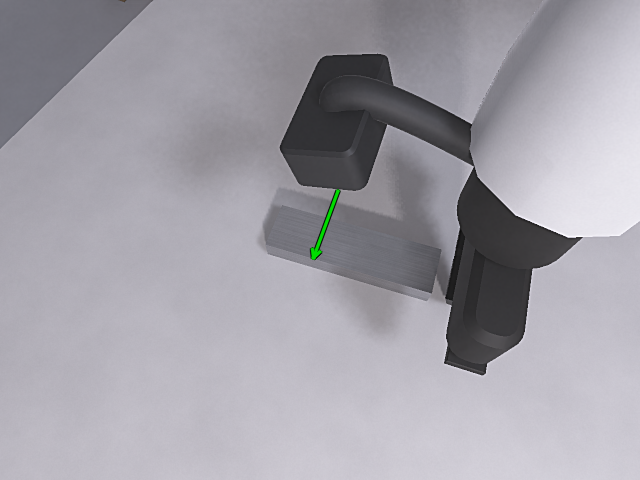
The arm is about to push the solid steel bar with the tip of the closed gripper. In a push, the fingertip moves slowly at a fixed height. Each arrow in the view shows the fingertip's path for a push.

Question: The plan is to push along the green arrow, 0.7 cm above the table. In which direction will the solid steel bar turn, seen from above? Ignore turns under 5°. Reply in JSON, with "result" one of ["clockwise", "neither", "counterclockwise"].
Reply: {"result": "counterclockwise"}
